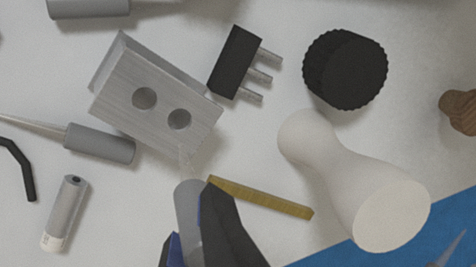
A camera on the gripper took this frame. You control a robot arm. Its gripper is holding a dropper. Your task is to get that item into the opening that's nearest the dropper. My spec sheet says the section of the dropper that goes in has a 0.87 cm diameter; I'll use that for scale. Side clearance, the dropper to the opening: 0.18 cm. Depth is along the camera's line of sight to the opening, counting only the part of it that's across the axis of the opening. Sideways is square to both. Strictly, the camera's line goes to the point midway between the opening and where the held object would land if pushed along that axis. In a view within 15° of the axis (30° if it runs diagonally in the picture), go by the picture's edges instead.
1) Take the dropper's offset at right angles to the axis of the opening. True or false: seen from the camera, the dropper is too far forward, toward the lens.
False
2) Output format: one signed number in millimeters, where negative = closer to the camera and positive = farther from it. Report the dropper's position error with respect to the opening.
5
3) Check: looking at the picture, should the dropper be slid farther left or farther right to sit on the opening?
Farther right
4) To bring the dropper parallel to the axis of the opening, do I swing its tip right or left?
Left
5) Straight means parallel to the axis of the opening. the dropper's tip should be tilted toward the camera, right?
no
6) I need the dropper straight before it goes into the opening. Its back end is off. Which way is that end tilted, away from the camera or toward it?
Away from the camera.
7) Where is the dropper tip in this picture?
(180, 144)
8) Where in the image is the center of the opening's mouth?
(179, 120)
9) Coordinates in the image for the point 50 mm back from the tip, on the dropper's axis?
(195, 208)
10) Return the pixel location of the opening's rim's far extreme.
(184, 131)
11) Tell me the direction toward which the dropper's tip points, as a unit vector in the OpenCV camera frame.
[-0.18, -0.59, 0.79]
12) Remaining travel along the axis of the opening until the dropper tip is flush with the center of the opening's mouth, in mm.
16 mm
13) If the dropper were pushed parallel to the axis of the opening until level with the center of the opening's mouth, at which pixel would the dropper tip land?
(175, 132)
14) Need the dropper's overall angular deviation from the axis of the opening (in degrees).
6°
